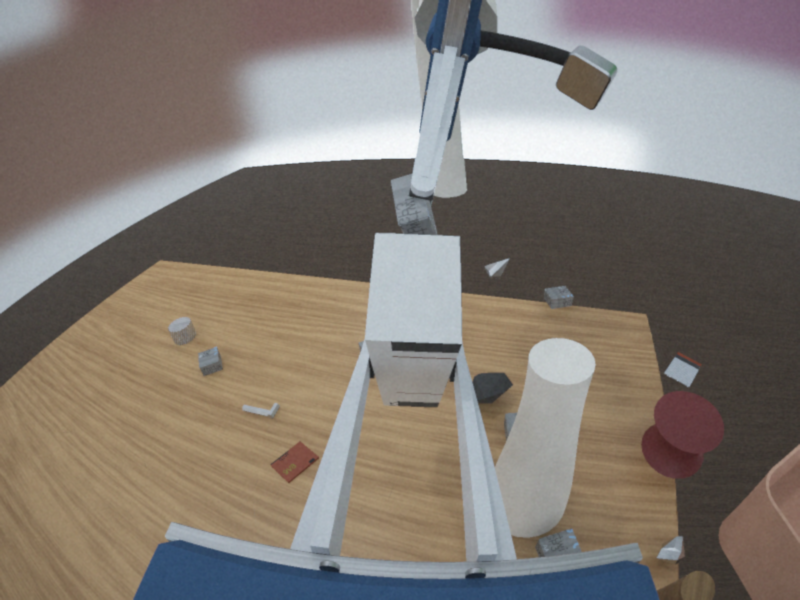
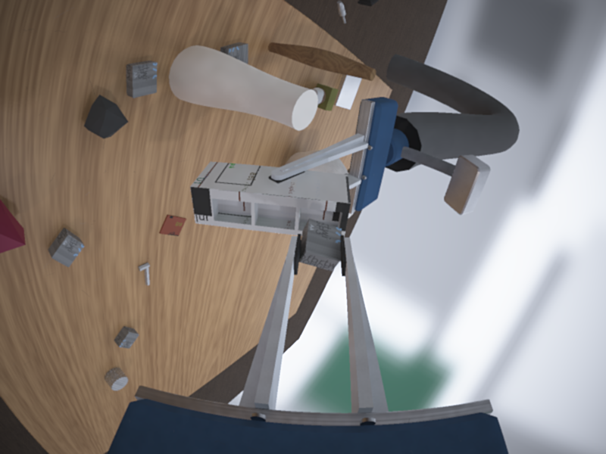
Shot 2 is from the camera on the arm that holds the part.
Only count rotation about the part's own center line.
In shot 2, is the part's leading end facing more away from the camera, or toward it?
Away
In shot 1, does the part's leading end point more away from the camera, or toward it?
Toward
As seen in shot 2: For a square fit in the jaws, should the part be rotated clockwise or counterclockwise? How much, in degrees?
21° counterclockwise
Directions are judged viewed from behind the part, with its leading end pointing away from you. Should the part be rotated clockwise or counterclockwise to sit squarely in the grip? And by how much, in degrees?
21° counterclockwise
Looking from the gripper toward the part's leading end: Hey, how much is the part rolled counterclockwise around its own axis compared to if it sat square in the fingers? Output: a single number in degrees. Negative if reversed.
-21
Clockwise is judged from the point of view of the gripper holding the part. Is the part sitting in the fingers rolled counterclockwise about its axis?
No
